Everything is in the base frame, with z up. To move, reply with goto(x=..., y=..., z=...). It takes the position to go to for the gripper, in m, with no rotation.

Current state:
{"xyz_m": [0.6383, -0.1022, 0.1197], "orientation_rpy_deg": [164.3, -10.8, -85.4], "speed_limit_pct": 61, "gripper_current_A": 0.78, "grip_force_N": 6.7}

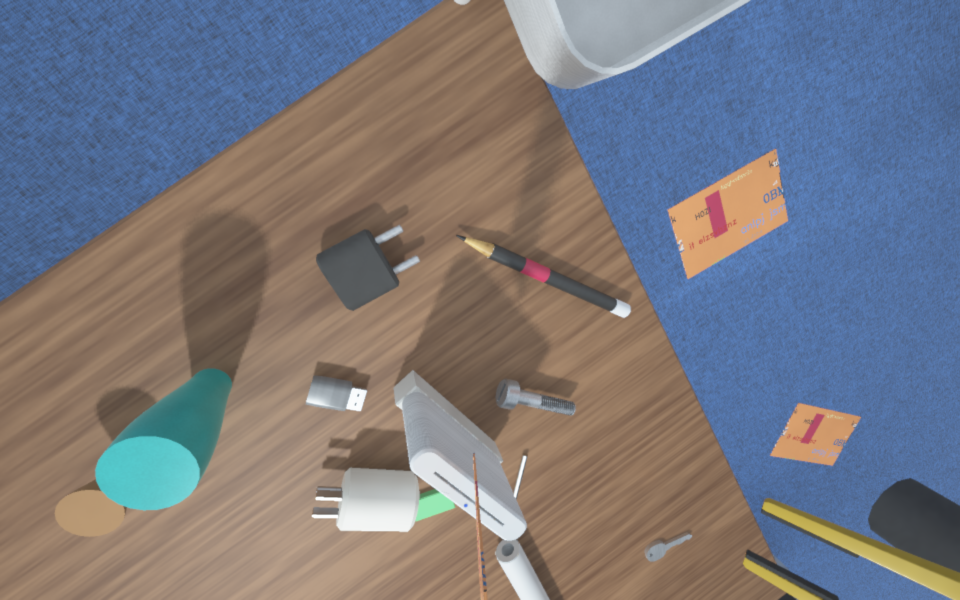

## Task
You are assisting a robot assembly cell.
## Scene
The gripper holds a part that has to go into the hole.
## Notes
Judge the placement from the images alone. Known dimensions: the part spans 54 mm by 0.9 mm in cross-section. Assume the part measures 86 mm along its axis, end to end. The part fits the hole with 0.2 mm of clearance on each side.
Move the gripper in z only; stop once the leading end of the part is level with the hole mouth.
goto(x=0.6383, y=-0.1022, z=0.1052)

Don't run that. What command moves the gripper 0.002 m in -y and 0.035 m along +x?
goto(x=0.6733, y=-0.1042, z=0.1197)

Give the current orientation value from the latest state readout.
[164.3, -10.8, -85.4]
